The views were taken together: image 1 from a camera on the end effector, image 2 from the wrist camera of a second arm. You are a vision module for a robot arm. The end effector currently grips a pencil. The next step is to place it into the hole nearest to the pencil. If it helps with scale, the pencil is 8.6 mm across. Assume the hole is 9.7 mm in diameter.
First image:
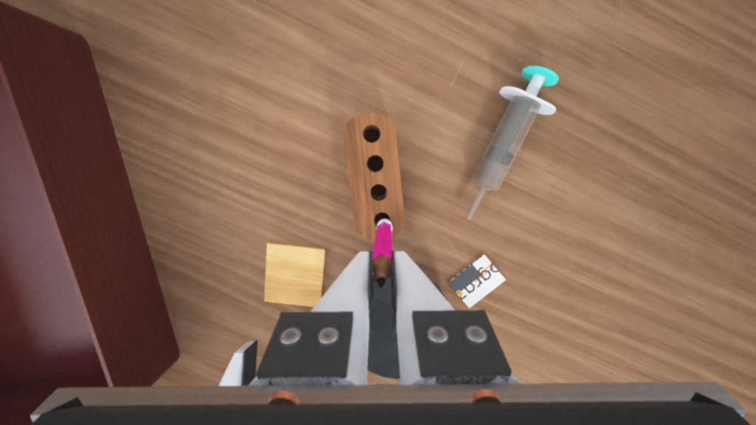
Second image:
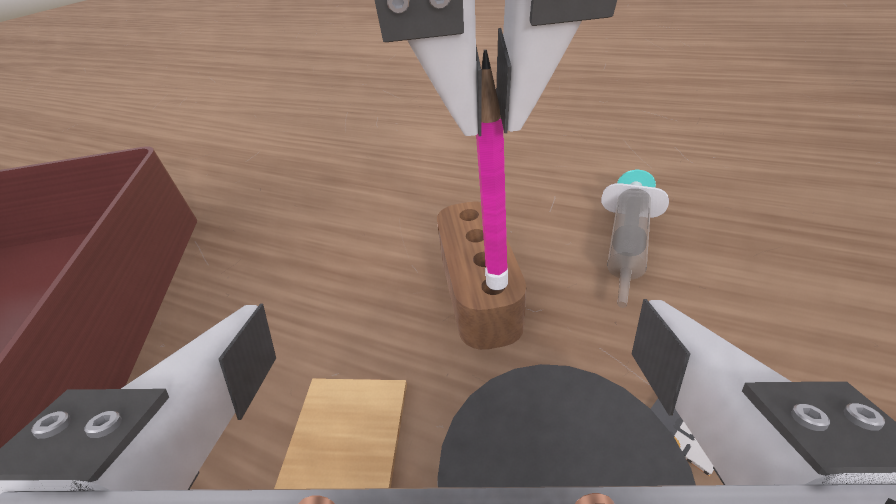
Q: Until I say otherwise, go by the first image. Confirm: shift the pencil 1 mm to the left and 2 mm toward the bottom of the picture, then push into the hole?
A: Not yet. That move goes the wrong way. Move the pencil 1 mm to the left and 2 mm toward the top of the picture. Then push it straight in.
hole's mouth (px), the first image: (382, 220)
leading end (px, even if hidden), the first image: (384, 225)
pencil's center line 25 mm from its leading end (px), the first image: (384, 236)
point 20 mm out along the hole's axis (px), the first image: (382, 228)
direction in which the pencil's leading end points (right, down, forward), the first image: [0.03, -0.16, 0.99]
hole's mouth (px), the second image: (493, 286)
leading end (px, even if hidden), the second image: (497, 283)
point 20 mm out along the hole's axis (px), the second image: (492, 249)
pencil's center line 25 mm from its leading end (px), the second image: (494, 234)
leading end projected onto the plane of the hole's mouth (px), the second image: (497, 290)
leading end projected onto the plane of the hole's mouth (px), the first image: (384, 224)

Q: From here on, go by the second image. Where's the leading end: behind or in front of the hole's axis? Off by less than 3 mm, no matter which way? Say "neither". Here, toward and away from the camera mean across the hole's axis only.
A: neither

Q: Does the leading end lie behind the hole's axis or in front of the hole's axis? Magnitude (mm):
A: 2 mm in front
